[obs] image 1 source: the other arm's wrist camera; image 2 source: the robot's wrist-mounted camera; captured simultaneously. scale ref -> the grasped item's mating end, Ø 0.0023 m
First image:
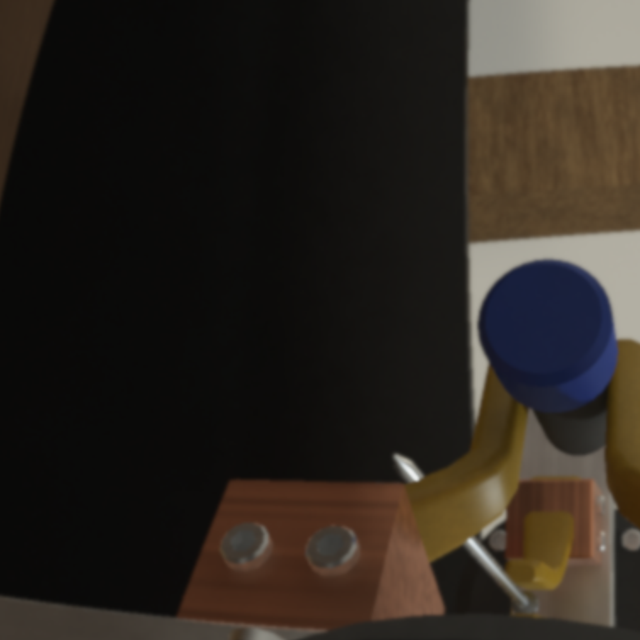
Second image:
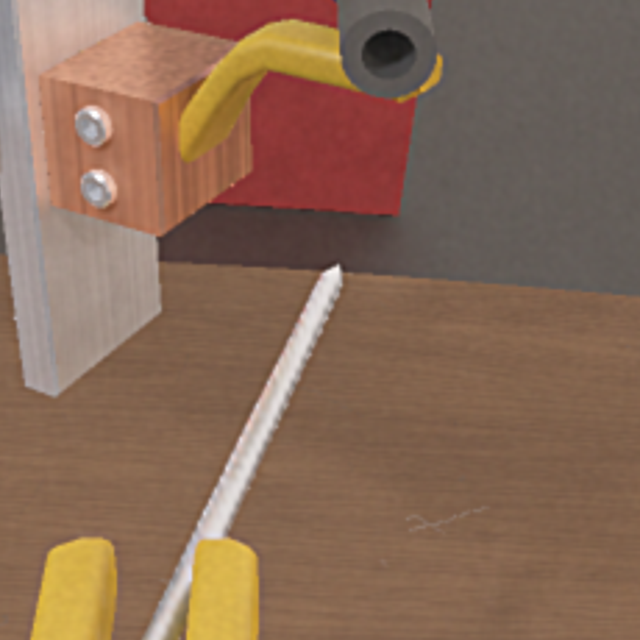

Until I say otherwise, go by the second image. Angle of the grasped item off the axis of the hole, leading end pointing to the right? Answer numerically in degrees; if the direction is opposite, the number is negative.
12

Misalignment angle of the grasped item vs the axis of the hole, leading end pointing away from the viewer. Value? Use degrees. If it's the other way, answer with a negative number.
7

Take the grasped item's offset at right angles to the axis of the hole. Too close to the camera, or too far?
Too far.
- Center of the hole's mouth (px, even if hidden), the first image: (579, 419)
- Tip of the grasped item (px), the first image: (394, 455)
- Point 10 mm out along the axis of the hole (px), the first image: (585, 439)
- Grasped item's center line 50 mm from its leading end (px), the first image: (500, 577)
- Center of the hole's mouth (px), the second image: (388, 54)
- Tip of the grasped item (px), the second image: (338, 267)
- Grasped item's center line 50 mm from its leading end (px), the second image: (206, 543)
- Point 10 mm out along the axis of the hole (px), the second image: (394, 97)
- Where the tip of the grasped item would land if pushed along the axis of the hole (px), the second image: (338, 266)
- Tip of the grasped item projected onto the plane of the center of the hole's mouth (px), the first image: (393, 455)

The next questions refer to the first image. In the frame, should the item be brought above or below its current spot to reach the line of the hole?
Above

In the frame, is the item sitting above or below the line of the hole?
Below
